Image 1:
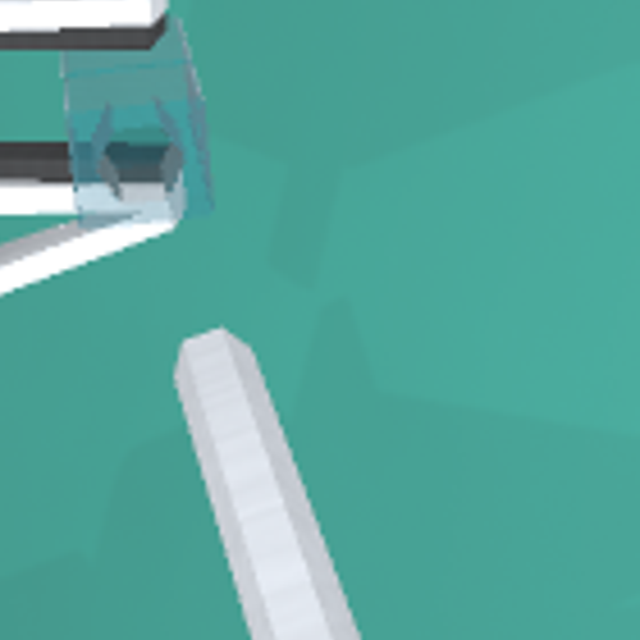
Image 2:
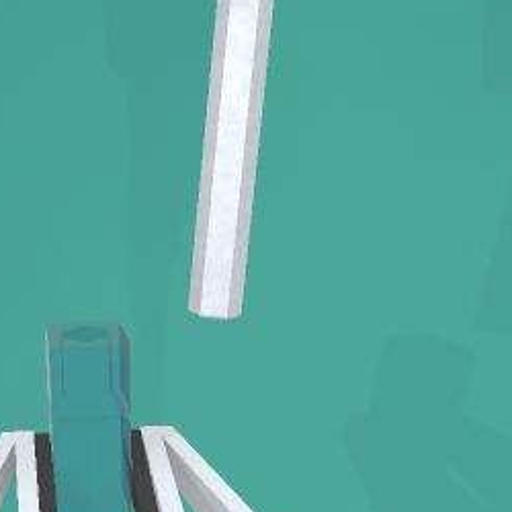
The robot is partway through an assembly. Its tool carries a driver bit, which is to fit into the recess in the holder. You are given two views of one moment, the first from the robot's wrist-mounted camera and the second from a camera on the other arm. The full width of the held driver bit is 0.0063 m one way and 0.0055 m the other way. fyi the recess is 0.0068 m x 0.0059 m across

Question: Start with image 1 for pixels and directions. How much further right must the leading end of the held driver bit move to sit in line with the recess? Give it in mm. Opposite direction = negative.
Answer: -2.4

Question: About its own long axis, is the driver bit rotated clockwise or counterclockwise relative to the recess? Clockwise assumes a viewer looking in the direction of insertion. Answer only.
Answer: counterclockwise

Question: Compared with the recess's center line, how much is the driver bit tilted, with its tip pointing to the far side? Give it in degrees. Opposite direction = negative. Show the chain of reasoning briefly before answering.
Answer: Tip at (211, 360)
30 mm back along its center line: (294, 606)
If it were straight, that would be at (256, 568)
The difference has a component of 46.1 px to the far side
At about 13.5 px/mm, that's 46.1 / 13.5 = 3.4 mm
Its back end leans asin(3.4 / 30) = 7° that way, so its tip points to the near side
Answer: -7

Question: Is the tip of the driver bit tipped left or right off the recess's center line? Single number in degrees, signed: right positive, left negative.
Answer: -4

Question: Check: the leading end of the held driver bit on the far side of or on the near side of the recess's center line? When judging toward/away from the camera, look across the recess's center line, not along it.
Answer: far side

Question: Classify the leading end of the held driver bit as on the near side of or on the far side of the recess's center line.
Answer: far side
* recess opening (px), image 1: (140, 165)
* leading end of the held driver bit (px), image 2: (213, 315)
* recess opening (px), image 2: (85, 333)
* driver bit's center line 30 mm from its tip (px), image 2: (238, 67)
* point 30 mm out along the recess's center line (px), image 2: (78, 78)
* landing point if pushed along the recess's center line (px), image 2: (213, 318)
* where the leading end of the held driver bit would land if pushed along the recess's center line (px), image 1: (211, 357)
